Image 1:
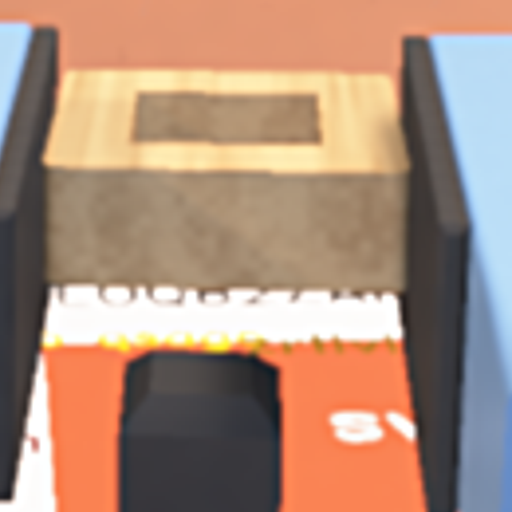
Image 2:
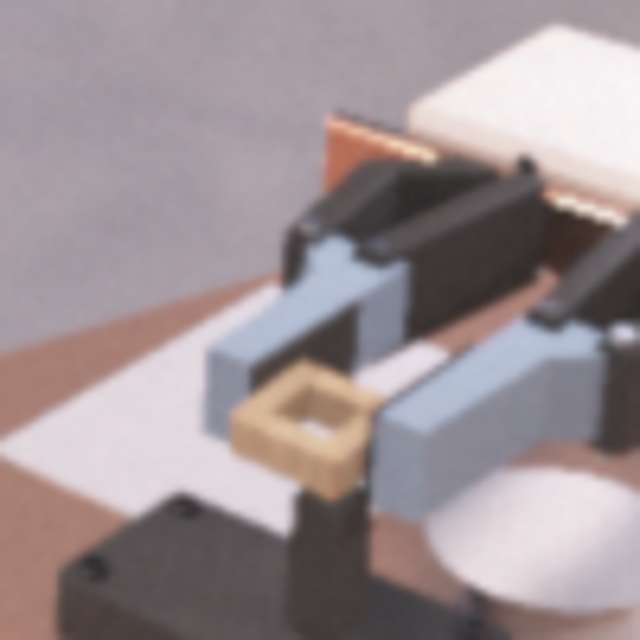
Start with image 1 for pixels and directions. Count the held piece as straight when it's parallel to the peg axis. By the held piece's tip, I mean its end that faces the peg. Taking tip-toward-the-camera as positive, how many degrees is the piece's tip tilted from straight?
3 degrees

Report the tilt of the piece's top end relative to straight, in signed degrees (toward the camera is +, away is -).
-3°

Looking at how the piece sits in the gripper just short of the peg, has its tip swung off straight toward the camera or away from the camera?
Its tip has swung 3° toward the camera.

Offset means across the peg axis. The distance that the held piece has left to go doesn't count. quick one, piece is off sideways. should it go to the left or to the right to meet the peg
to the left

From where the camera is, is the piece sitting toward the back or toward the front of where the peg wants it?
back
